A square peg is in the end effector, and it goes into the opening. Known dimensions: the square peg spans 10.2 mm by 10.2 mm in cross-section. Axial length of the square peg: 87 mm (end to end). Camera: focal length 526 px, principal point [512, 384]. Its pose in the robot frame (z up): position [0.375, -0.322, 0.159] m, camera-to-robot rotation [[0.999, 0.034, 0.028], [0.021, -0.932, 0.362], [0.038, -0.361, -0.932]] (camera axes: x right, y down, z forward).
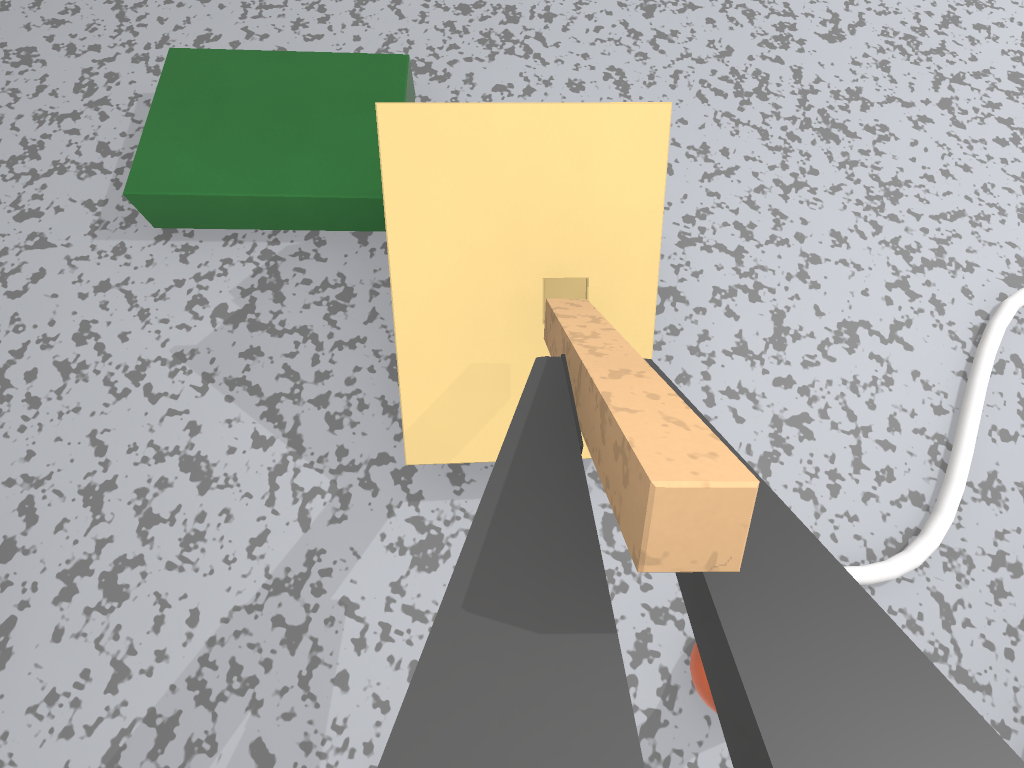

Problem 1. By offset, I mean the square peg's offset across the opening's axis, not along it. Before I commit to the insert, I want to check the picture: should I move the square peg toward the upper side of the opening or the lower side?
Move it toward the upper side in the picture.

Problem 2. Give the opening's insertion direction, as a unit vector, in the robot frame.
[-0.04, 0.64, -0.77]

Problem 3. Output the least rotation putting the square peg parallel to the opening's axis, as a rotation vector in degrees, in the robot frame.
[-1, 0, 0]

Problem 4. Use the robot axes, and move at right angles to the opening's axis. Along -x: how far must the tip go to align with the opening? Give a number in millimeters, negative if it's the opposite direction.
-1.4

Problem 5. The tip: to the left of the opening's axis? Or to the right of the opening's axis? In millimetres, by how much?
1.5 mm left

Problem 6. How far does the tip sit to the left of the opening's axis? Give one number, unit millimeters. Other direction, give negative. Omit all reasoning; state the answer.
+1.5

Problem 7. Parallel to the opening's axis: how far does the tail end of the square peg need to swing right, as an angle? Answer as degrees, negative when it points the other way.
0

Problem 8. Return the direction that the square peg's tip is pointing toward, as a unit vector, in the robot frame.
[-0.04, 0.66, -0.75]

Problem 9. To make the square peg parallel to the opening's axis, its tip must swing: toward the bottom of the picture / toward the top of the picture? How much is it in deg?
1° down

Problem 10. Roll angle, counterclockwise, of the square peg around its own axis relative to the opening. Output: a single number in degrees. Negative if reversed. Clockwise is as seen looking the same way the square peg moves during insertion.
-3

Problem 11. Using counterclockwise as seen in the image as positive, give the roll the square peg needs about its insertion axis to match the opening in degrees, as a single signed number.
3

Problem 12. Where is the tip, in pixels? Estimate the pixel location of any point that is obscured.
[564, 318]

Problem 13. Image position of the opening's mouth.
[565, 301]

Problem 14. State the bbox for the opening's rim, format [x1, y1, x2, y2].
[543, 278, 587, 323]

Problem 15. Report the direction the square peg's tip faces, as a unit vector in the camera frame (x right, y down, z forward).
[-0.05, -0.34, 0.94]

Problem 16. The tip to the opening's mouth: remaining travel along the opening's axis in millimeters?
Can't tell exactly from nearly end-on: probably 2 to 17 mm. A side view would settle it.

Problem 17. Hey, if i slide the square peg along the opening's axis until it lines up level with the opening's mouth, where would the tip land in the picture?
[559, 311]

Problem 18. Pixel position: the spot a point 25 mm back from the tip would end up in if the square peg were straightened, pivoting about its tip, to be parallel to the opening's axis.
[583, 343]

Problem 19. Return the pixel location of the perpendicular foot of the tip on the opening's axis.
[571, 307]
